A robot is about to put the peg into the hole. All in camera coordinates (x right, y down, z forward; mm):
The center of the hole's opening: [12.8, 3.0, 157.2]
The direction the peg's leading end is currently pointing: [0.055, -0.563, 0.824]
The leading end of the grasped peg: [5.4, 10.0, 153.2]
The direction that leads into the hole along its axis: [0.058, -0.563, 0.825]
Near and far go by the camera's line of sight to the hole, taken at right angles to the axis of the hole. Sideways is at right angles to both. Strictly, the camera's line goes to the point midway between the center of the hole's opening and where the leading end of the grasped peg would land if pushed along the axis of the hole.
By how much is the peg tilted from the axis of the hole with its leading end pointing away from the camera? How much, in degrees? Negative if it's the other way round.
0.0
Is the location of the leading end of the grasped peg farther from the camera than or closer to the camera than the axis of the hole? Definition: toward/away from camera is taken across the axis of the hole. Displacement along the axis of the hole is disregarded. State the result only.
farther
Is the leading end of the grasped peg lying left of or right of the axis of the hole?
left
